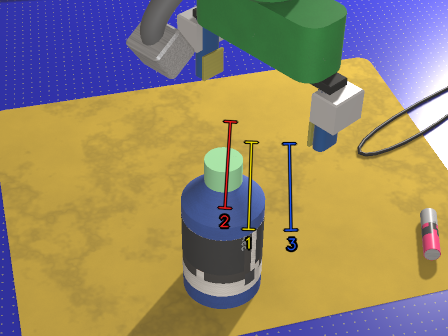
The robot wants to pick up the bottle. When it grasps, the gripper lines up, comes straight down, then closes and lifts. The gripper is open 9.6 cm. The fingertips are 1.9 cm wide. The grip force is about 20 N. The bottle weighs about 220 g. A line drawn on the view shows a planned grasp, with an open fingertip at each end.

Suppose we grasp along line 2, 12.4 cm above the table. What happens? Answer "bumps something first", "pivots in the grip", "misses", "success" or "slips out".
success
